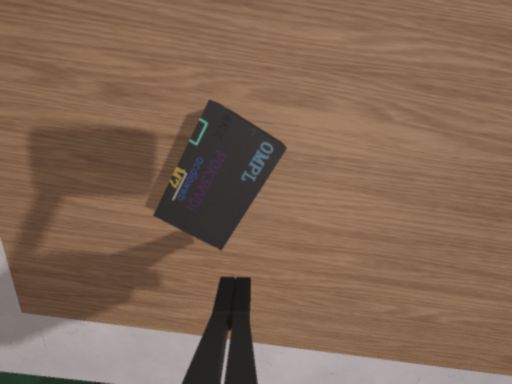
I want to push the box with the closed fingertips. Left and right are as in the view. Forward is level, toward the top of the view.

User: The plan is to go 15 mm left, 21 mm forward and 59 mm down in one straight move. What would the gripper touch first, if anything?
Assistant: The box
